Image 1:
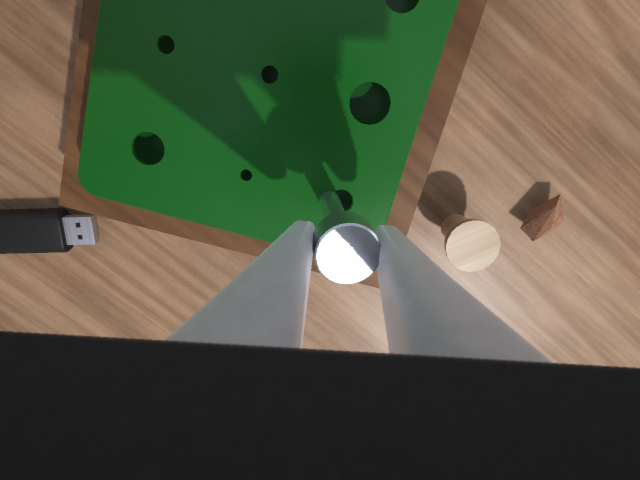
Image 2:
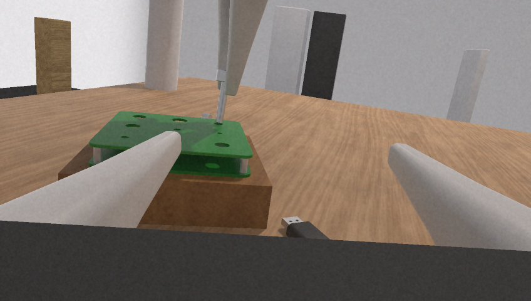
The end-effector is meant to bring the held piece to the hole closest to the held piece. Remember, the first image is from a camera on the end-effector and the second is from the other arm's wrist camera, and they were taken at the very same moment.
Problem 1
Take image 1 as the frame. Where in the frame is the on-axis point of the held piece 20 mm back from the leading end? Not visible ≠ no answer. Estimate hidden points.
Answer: (336, 222)
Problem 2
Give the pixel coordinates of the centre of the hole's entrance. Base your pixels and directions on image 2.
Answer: (218, 123)
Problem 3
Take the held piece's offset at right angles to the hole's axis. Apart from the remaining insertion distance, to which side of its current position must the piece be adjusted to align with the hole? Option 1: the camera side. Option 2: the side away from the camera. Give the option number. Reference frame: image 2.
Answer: 2
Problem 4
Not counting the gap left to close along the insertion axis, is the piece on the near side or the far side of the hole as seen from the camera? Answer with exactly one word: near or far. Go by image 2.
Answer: near
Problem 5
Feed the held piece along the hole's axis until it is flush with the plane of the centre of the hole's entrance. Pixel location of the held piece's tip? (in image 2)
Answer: (218, 124)
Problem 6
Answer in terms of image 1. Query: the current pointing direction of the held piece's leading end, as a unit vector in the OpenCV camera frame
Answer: [-0.09, -0.39, 0.92]
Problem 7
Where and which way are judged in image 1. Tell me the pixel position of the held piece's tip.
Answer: (329, 200)
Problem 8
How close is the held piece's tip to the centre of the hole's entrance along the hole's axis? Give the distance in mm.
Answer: 1.6 mm
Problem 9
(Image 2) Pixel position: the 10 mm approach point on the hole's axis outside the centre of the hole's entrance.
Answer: (219, 111)
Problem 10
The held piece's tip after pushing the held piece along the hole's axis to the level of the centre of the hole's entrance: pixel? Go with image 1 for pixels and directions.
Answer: (329, 199)
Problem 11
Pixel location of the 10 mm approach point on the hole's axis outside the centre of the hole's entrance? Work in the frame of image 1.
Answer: (342, 208)
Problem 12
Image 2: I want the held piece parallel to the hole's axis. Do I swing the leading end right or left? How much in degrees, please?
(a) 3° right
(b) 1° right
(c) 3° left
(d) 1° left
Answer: a
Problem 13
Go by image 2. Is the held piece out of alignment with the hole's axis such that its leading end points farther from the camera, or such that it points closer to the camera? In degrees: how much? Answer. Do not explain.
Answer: 7° closer
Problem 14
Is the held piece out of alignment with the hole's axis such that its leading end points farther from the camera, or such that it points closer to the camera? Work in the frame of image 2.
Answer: closer
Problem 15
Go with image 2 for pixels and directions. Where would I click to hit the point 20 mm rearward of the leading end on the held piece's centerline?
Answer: (222, 98)
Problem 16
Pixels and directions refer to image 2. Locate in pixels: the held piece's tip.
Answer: (219, 122)
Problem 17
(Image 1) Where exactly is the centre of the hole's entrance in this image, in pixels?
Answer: (341, 201)
